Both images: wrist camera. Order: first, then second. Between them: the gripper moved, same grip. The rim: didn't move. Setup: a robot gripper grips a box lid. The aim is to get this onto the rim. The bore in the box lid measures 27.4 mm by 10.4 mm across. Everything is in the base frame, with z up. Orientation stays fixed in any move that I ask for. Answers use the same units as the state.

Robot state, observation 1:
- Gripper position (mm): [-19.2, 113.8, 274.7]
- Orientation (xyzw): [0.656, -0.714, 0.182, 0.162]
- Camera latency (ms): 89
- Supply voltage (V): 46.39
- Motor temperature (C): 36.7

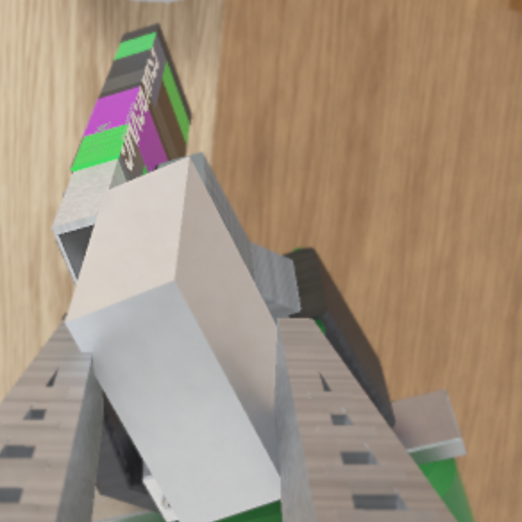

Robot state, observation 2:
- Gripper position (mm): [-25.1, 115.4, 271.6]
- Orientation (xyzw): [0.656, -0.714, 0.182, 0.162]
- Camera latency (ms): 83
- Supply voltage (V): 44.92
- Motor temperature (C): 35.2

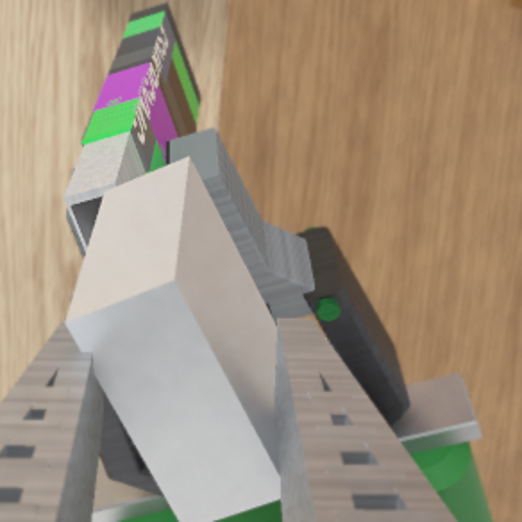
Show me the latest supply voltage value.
44.92 V
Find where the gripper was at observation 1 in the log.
[-19.2, 113.8, 274.7]
